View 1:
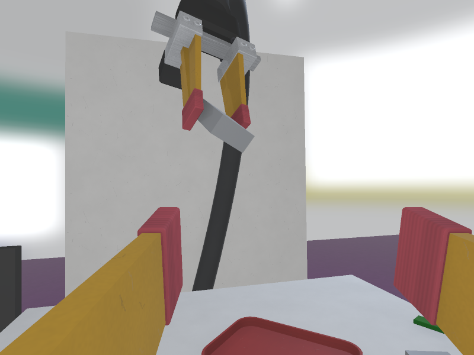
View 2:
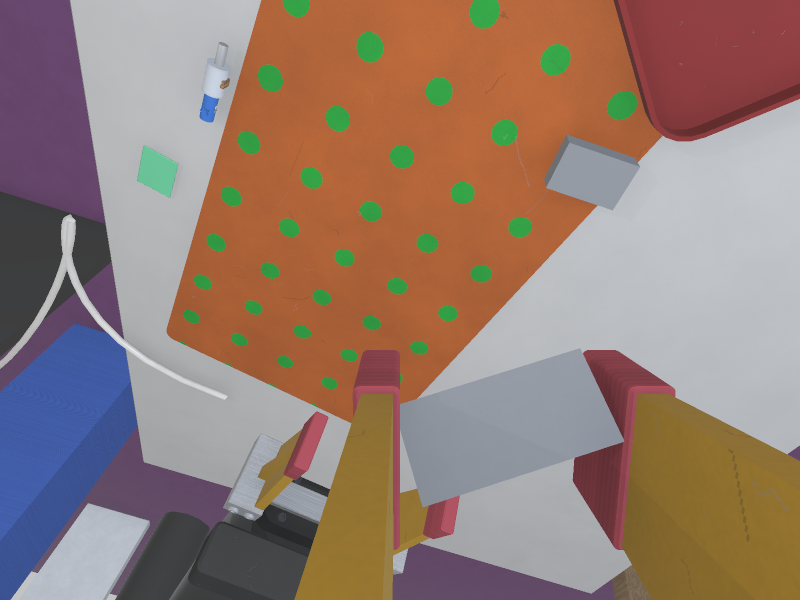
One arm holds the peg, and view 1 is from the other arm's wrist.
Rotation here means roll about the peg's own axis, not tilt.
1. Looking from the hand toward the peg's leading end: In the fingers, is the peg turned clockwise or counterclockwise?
counterclockwise
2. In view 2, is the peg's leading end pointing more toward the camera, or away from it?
away
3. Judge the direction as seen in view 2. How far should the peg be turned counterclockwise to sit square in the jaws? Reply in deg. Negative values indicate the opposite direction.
-16.6
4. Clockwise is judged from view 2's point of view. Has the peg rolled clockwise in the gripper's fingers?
no
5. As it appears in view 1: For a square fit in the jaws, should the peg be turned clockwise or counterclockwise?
counterclockwise
